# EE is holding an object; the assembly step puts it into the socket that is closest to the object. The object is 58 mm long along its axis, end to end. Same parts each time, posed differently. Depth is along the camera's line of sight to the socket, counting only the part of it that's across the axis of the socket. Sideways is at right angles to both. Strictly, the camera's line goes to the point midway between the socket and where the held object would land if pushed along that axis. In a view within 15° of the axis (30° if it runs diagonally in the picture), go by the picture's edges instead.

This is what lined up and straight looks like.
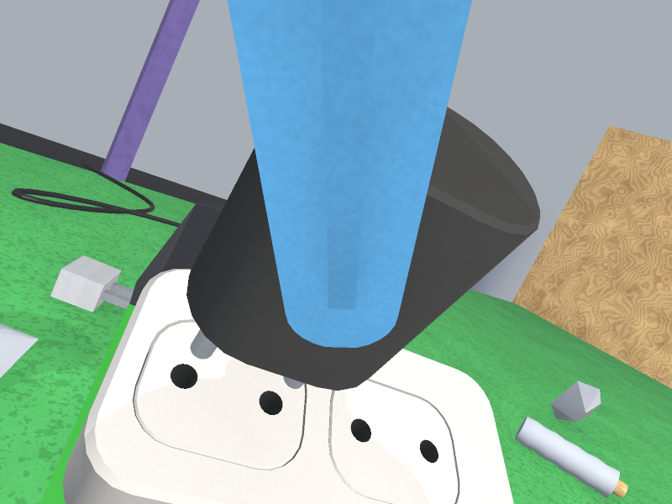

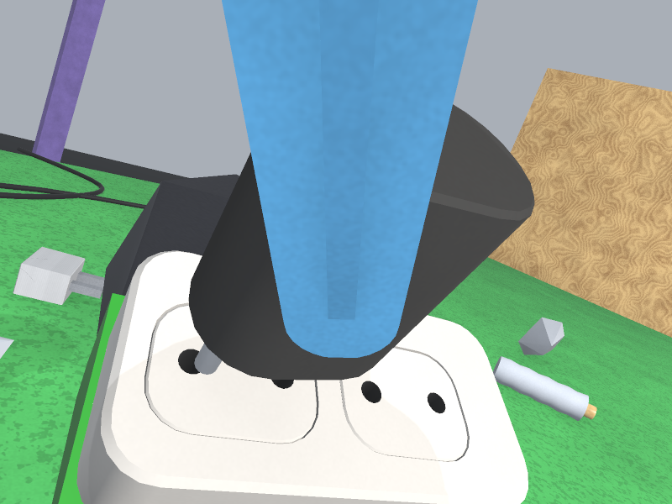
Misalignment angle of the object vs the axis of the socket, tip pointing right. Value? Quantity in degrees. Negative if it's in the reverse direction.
1
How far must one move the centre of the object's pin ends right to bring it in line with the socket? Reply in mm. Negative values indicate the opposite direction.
-1.9
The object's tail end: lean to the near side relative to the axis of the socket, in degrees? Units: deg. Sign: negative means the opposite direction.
1
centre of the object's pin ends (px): (253, 366)
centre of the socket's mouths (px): (239, 369)
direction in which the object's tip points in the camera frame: [-0.46, 0.64, 0.61]

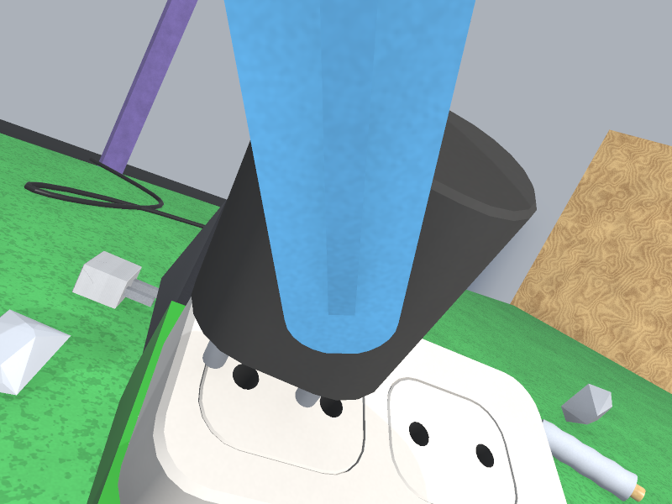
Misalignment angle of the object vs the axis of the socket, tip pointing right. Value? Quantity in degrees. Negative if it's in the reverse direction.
6
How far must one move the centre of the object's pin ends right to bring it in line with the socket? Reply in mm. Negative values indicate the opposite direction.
5.8
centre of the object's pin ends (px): (259, 379)
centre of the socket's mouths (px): (290, 391)
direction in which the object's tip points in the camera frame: [-0.42, 0.69, 0.58]

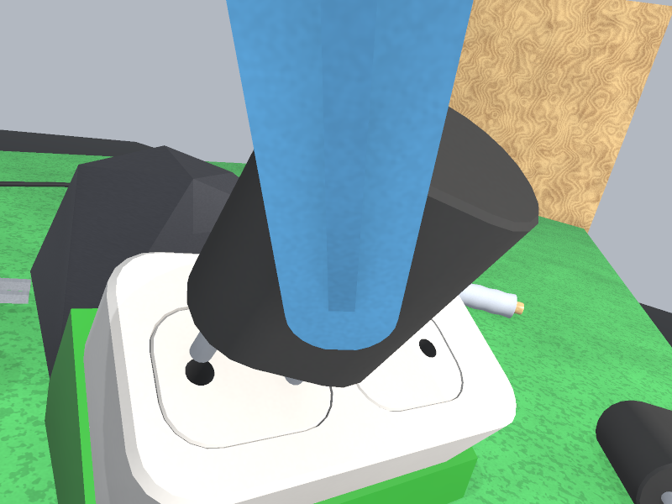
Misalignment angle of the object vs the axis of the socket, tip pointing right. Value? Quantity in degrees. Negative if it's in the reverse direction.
0
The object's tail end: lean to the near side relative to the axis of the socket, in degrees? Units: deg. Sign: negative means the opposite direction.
0
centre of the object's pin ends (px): (248, 365)
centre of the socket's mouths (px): (247, 366)
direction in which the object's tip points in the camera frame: [-0.49, 0.63, 0.60]

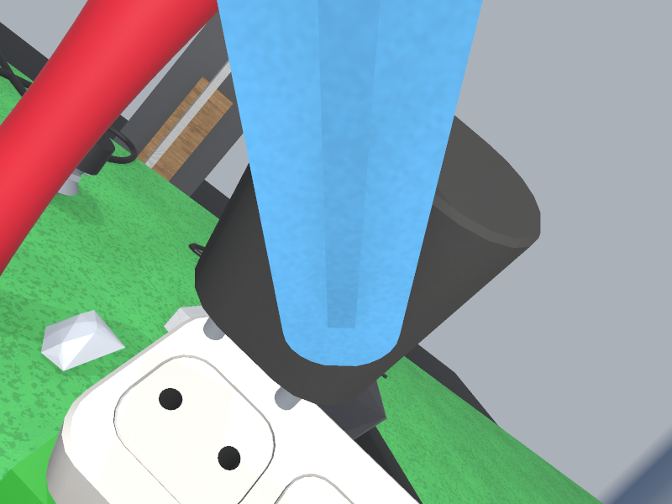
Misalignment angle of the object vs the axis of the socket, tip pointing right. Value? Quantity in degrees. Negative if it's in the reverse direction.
0
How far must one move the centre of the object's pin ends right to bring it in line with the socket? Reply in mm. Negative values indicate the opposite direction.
0.1
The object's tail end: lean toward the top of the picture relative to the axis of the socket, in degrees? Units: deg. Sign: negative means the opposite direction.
0
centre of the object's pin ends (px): (248, 365)
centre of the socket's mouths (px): (199, 428)
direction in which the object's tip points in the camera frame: [-0.49, 0.63, 0.60]

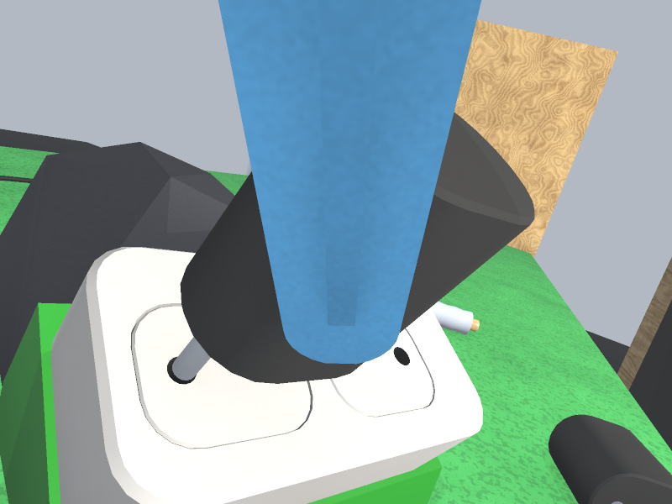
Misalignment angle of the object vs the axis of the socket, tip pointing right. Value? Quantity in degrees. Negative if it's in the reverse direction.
0
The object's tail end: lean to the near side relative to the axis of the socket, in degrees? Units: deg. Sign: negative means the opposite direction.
0
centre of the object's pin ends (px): (230, 367)
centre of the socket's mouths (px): (229, 367)
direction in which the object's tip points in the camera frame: [-0.57, 0.62, 0.53]

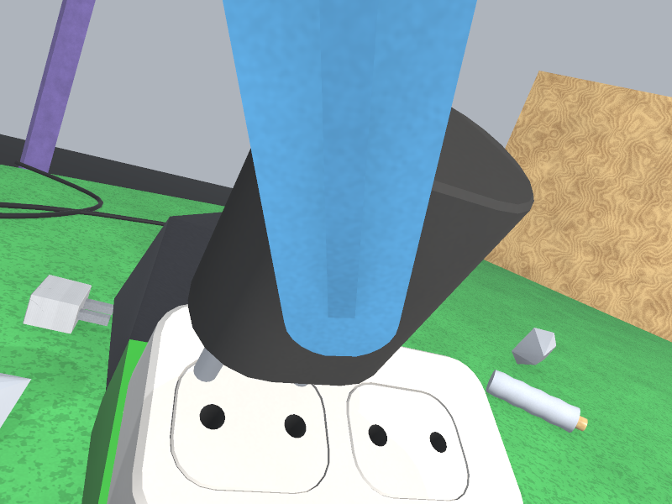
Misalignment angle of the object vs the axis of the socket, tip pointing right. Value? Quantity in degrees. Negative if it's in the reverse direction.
3
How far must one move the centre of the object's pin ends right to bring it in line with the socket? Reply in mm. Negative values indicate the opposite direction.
6.4
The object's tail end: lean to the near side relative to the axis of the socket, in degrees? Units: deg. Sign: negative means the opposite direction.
-1
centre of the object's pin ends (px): (253, 375)
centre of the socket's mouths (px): (255, 421)
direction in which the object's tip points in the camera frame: [-0.45, 0.68, 0.58]

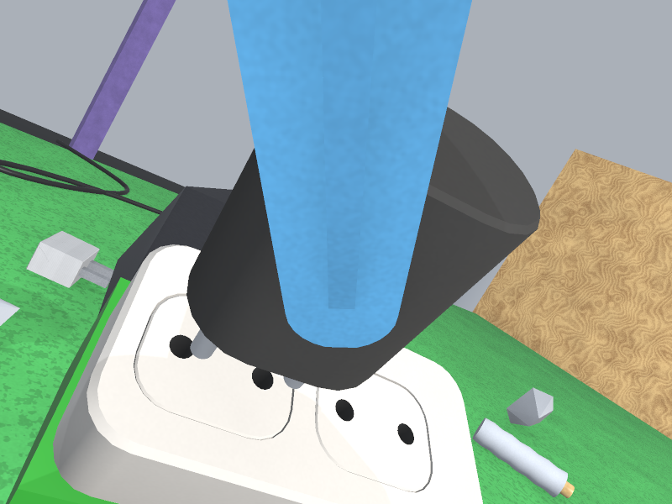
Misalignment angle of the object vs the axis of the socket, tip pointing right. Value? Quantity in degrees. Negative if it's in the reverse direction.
5
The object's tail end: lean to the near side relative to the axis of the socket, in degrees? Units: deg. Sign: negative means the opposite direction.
3
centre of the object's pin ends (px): (248, 365)
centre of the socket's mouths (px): (223, 362)
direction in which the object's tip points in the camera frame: [-0.49, 0.63, 0.60]
